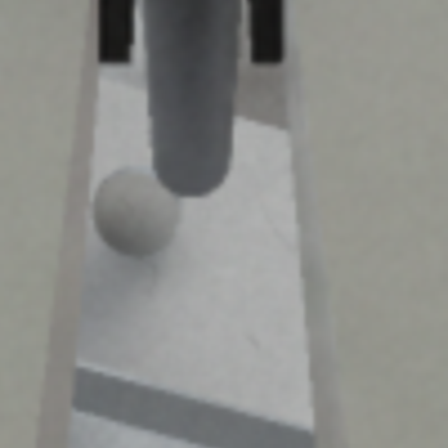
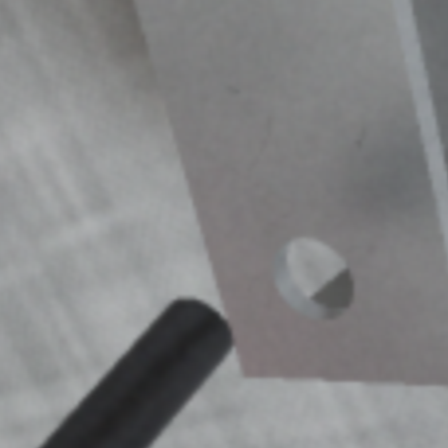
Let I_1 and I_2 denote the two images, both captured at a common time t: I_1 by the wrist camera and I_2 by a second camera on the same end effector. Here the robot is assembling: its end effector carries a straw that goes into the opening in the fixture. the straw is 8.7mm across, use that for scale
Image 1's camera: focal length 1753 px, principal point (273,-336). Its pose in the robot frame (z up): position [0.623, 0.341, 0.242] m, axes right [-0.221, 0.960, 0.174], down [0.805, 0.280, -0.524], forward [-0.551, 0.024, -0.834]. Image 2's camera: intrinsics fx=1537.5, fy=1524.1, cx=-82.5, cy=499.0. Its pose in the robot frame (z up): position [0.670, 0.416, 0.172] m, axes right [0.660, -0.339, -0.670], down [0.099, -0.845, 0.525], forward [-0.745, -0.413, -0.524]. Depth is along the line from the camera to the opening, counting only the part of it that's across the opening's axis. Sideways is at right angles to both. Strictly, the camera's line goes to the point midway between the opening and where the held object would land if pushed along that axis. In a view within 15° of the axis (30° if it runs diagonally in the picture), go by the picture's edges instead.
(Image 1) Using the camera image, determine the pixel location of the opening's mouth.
(137,210)
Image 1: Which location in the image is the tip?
(191,157)
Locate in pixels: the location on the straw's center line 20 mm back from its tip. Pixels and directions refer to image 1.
(191,101)
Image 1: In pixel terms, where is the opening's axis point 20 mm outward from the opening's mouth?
(157,161)
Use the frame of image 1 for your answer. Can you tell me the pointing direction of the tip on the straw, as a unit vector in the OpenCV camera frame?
[-0.04, 0.52, 0.85]
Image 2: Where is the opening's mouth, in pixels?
(312,279)
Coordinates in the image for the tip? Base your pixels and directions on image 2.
(198,330)
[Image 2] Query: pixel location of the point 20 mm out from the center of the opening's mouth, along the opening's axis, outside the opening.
(215,361)
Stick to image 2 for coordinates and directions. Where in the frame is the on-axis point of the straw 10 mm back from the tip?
(150,383)
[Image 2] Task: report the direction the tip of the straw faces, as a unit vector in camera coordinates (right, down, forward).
[0.59, -0.63, 0.50]
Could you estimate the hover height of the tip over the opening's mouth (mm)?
19
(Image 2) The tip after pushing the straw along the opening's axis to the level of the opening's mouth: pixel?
(293,252)
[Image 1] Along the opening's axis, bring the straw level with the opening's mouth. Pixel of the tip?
(169,205)
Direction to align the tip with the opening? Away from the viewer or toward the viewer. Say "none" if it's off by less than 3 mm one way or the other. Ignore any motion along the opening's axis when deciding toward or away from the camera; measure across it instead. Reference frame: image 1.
none
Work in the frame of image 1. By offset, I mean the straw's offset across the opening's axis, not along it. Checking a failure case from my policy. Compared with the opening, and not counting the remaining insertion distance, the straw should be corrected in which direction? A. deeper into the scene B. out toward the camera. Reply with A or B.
B
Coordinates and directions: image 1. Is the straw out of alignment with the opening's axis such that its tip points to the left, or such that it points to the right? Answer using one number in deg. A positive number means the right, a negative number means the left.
7
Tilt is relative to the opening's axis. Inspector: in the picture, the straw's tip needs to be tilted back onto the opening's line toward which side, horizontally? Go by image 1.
Left
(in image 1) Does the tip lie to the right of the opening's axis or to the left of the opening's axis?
Right
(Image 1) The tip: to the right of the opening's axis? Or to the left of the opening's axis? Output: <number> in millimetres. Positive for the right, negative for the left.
3
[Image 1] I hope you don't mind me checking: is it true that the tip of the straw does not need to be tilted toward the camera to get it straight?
No
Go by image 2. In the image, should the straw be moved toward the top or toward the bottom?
Bottom
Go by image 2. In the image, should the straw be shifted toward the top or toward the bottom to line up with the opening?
Toward the bottom
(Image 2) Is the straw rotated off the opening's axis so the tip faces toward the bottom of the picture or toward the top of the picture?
Up
